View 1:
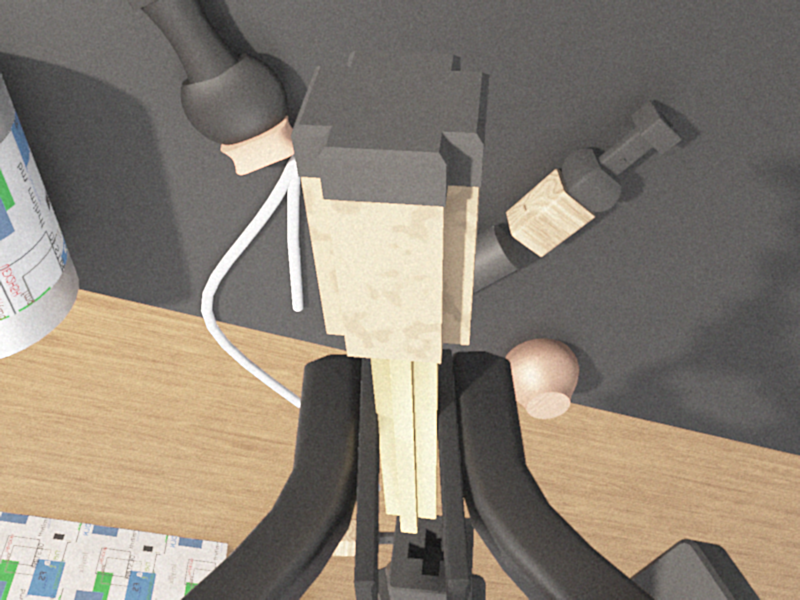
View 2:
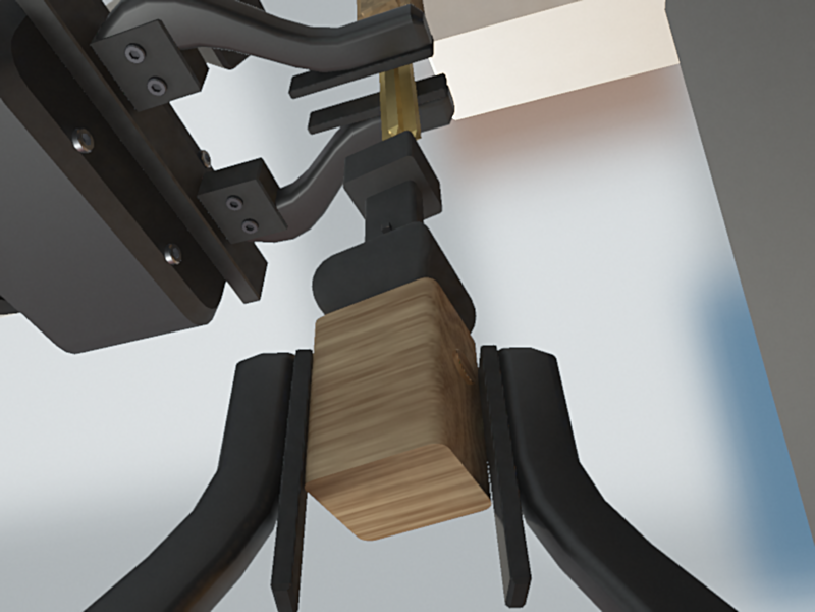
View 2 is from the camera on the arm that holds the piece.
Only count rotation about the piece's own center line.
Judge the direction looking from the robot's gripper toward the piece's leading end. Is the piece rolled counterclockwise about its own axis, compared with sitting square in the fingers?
Yes
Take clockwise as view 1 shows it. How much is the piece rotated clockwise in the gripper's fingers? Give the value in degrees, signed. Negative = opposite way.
26
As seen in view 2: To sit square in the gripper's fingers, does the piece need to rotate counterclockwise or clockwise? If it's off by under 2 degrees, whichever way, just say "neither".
Clockwise
